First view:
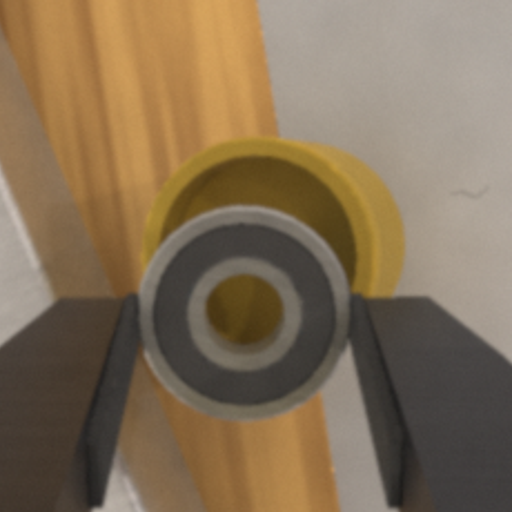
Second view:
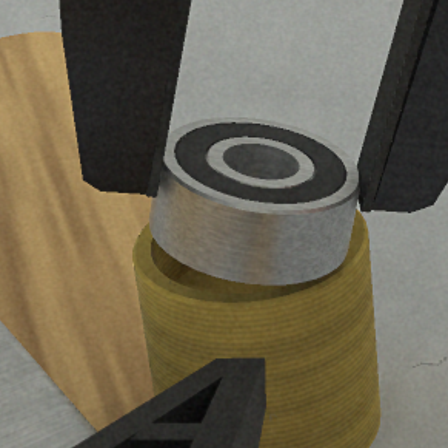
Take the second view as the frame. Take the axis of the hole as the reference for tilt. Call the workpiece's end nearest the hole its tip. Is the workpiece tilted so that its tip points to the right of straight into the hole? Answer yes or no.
no

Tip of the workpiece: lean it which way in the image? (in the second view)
Right

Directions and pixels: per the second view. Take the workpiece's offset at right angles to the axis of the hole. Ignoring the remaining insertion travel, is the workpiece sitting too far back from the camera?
No.

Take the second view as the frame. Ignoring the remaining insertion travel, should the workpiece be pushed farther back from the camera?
Yes.
